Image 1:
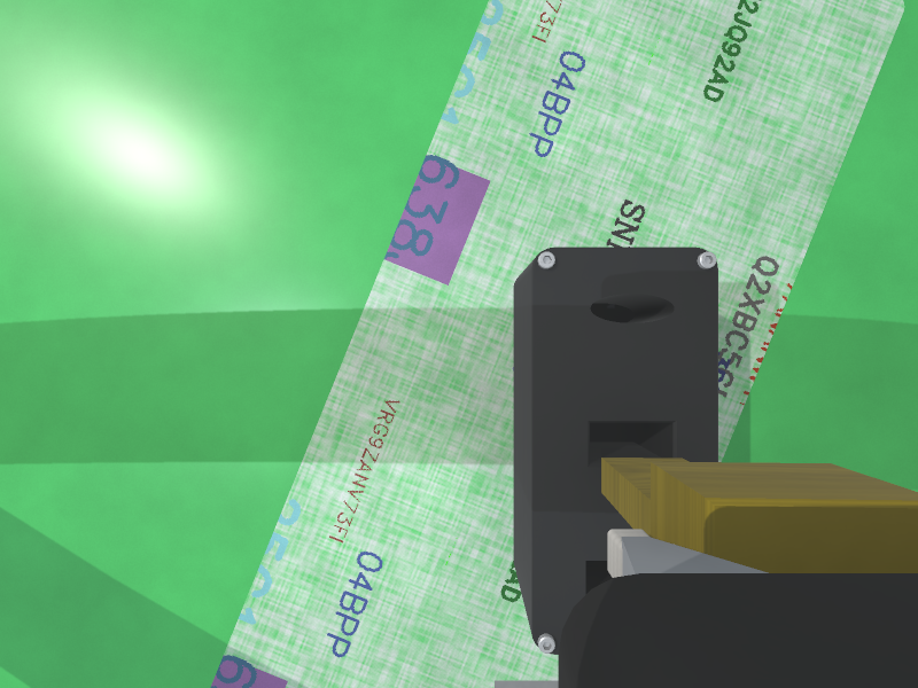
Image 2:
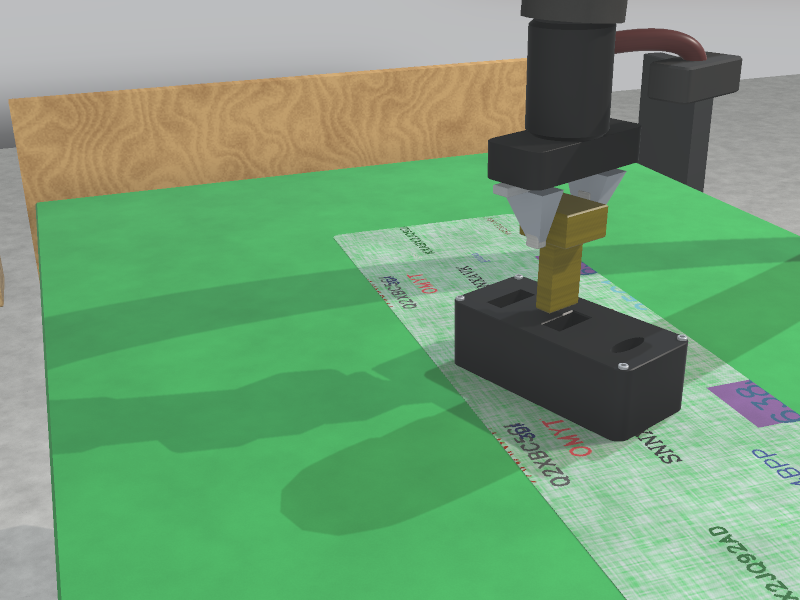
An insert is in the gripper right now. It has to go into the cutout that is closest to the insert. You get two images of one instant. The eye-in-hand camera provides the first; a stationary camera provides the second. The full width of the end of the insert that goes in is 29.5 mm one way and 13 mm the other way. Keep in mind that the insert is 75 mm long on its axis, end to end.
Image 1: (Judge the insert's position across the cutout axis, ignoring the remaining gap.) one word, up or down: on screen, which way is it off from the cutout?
down
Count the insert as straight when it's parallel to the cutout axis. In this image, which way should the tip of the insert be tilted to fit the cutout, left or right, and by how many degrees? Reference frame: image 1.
Left, 2 degrees
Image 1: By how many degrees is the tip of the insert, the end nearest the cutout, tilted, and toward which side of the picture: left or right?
2° to the right
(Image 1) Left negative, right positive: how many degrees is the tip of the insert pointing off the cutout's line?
2°
